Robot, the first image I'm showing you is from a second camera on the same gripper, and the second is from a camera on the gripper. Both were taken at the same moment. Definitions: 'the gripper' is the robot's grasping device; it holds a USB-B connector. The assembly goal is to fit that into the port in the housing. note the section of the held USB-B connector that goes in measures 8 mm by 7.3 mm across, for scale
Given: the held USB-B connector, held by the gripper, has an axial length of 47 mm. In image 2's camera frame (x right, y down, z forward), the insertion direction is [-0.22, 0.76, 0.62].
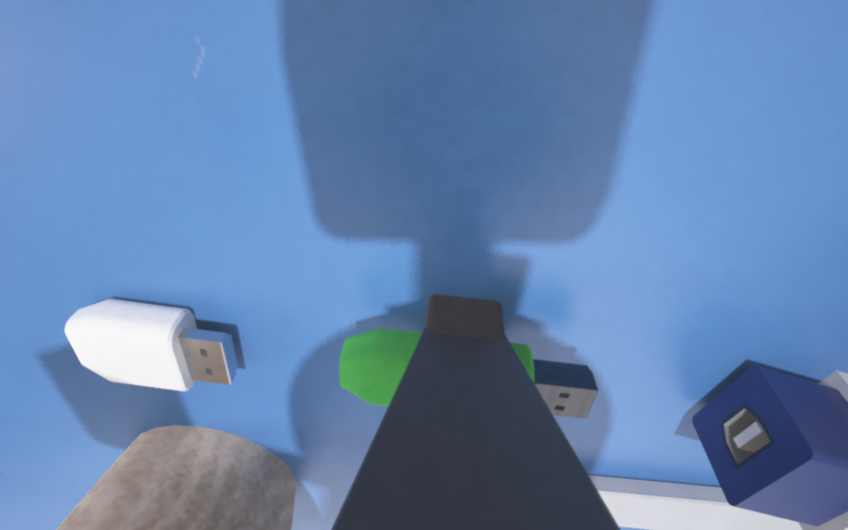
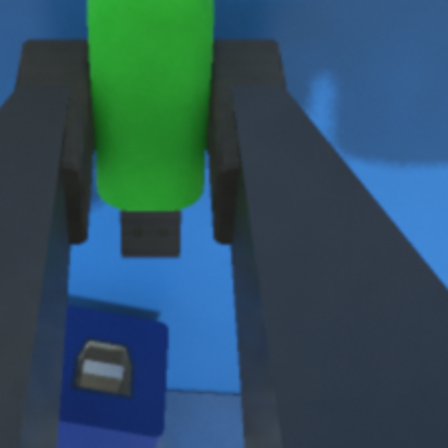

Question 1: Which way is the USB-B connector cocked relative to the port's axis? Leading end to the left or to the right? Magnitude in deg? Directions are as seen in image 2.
right, 13°
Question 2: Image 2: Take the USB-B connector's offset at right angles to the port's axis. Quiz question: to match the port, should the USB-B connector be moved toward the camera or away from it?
Toward it
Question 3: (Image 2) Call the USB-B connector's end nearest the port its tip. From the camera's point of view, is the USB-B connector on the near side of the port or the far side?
The far side.
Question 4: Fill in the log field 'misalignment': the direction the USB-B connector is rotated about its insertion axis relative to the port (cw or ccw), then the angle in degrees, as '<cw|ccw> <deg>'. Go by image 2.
ccw 3
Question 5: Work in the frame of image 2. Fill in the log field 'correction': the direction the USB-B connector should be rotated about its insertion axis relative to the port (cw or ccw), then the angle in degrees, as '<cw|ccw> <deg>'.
cw 3
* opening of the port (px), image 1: (743, 434)
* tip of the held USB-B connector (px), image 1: (588, 389)
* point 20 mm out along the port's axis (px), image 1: (653, 410)
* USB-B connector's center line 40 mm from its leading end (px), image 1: (380, 366)
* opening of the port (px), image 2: (104, 366)
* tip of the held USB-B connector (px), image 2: (150, 237)
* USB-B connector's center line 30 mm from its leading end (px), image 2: (150, 76)
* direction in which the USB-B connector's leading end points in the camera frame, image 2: [0.00, 0.79, 0.62]
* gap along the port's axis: 33.6 mm
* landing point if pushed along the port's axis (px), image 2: (105, 362)
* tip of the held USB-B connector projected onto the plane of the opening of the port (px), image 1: (741, 430)
